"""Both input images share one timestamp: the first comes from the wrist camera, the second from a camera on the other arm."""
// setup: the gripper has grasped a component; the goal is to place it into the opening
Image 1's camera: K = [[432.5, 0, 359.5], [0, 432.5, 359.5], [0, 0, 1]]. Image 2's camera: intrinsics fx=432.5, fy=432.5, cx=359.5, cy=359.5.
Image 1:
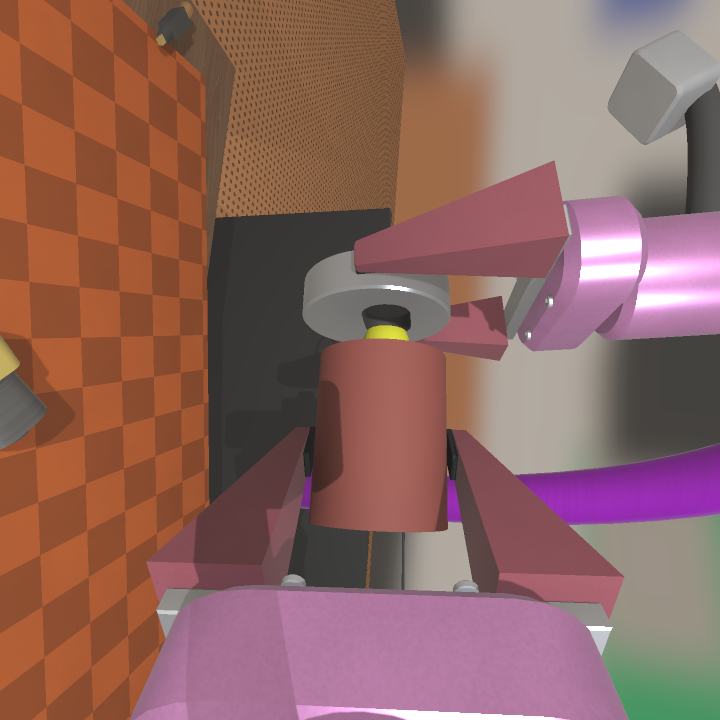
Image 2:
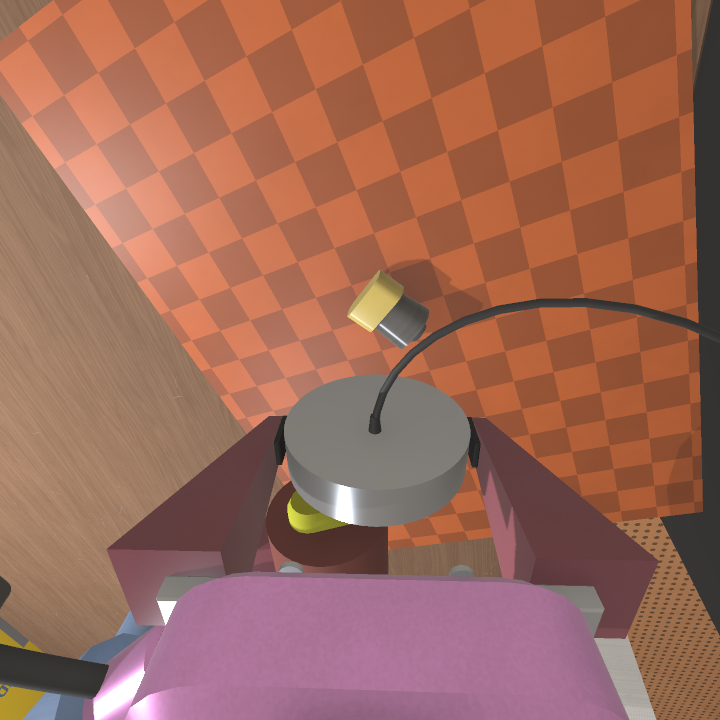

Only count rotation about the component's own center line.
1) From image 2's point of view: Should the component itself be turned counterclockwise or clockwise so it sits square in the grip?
clockwise
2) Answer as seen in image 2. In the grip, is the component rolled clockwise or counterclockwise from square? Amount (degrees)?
11° counterclockwise
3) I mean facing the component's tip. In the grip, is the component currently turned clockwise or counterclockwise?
counterclockwise
